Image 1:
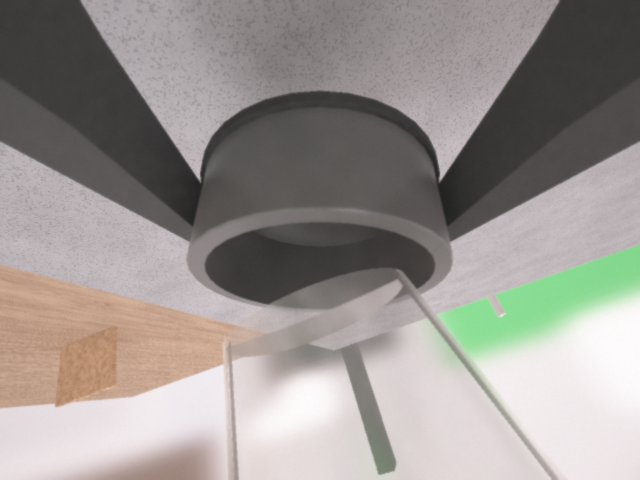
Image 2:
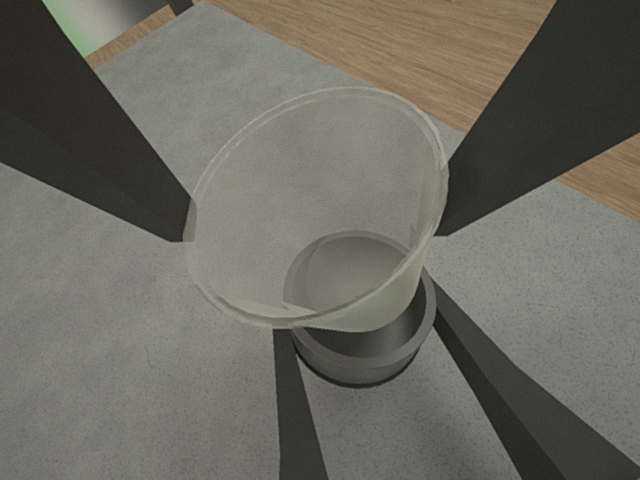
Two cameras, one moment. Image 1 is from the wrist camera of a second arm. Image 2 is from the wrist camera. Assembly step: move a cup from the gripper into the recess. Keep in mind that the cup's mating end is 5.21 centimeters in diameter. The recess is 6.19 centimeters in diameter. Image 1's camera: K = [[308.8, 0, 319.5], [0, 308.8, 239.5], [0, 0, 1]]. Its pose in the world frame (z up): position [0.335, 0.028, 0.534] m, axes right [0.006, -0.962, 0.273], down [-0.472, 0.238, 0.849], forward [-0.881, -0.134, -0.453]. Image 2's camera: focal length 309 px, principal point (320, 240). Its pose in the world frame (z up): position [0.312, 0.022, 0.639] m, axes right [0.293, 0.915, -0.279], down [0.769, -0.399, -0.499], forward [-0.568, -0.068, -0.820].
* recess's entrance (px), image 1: (319, 279)
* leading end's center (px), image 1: (318, 316)
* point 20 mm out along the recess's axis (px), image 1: (319, 354)
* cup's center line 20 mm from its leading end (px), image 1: (347, 391)
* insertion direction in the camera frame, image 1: [0.00, -0.88, 0.47]
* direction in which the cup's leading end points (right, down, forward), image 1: [-0.36, -0.82, 0.45]
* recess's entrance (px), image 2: (358, 289)
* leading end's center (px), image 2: (358, 272)
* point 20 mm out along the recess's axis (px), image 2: (362, 267)
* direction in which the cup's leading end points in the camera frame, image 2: [0.35, 0.45, 0.82]
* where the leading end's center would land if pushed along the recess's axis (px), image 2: (356, 283)
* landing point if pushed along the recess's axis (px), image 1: (319, 283)
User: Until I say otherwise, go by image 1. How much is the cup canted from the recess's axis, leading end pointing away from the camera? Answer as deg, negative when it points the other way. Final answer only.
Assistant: 1
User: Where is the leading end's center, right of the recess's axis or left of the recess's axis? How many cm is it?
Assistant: 0.03 cm left
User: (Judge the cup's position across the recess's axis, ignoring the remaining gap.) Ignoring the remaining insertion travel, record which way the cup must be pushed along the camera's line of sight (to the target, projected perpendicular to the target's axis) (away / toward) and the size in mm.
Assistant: Toward, 3.4 mm
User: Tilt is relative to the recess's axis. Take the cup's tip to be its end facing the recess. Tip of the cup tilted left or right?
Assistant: Left
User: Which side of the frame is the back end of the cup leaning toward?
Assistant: Right
